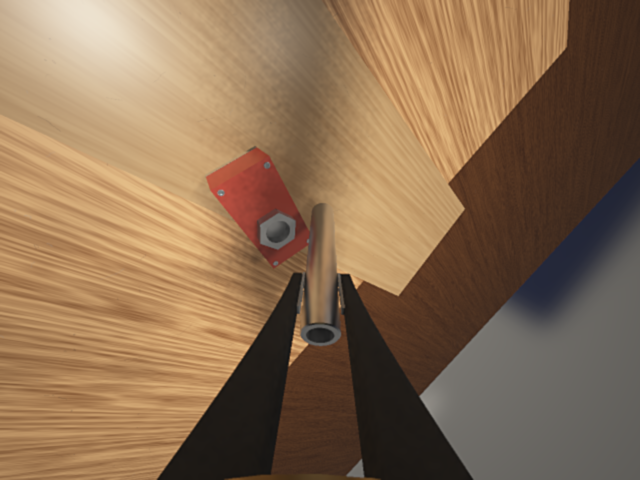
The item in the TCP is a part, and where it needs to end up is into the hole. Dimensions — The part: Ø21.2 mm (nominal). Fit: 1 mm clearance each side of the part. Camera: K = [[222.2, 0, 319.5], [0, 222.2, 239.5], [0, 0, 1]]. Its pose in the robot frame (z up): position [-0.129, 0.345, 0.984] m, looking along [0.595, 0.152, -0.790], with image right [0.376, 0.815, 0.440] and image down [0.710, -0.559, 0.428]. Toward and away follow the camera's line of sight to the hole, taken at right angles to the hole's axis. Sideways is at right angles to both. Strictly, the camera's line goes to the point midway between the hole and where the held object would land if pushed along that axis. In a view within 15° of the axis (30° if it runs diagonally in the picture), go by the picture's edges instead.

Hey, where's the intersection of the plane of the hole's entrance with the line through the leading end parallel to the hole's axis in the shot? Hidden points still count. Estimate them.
(320, 210)
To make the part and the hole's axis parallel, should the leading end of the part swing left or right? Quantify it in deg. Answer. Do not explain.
26° left
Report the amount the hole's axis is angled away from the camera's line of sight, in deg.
34
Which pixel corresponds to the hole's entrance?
(278, 232)
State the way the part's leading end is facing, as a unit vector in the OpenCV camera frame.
[0.02, -0.60, 0.80]
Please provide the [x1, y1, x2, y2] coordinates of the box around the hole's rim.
[266, 220, 290, 242]
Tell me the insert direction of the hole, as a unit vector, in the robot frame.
[-0.08, 0.00, -1.00]
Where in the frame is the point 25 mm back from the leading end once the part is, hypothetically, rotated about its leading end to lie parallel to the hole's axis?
(336, 223)
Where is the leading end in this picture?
(322, 212)
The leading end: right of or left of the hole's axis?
right
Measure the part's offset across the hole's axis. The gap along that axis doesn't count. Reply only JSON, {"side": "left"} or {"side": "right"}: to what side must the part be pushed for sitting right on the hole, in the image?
{"side": "left"}
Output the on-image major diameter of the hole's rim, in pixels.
25
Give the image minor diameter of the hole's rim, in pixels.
21
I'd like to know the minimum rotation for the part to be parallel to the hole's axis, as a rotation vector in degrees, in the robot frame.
[-28, 8, 2]
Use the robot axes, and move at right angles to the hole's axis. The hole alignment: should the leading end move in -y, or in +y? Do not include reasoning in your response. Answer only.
-y
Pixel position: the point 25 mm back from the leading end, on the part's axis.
(322, 227)
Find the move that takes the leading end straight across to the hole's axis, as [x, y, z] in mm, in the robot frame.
[-5.7, -45.2, 0.5]
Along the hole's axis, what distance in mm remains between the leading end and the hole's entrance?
5.3 mm
